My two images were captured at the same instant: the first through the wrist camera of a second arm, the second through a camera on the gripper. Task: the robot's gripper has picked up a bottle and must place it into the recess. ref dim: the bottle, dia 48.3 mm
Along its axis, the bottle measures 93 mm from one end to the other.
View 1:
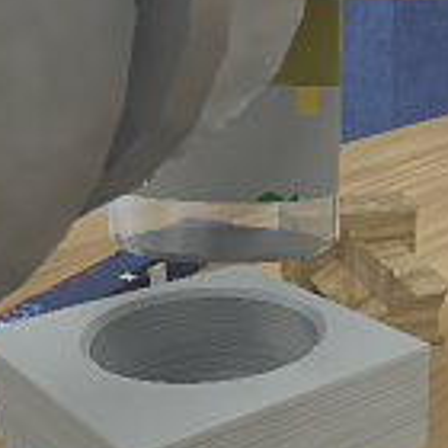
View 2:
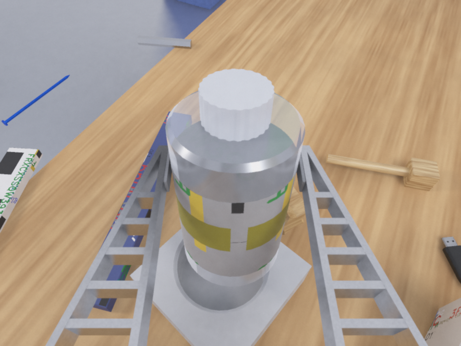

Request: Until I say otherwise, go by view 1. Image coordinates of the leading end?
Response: [227, 242]
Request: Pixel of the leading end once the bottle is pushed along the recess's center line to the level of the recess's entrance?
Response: [233, 326]
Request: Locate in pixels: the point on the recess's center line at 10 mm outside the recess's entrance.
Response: [202, 287]
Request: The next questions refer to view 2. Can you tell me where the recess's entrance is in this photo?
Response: [221, 262]
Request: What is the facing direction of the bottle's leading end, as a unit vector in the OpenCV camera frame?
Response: [-0.01, 0.70, 0.72]
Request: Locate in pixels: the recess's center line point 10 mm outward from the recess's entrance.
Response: [221, 255]
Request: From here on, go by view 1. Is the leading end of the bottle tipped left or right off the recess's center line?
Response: Left
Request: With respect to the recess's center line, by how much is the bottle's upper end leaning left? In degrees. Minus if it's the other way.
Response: -3
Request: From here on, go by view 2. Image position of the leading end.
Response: [231, 243]
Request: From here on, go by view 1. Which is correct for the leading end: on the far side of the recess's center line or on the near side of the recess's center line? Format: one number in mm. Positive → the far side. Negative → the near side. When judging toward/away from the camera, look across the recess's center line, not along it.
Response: +1.0
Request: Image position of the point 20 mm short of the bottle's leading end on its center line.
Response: [224, 148]
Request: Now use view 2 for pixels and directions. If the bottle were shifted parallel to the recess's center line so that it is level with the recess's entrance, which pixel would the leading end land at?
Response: [231, 257]
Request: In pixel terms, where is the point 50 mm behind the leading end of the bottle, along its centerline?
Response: [233, 178]
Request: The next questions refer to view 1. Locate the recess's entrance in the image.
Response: [206, 329]
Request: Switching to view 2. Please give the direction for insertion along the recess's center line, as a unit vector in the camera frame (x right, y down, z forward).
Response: [0.00, 0.60, 0.80]
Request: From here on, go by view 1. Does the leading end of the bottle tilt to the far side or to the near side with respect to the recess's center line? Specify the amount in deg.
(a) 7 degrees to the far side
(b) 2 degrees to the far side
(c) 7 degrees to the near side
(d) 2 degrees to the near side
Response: c
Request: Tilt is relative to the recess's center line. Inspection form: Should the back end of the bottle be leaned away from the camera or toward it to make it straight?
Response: The back end should be leaned 7° toward the camera.
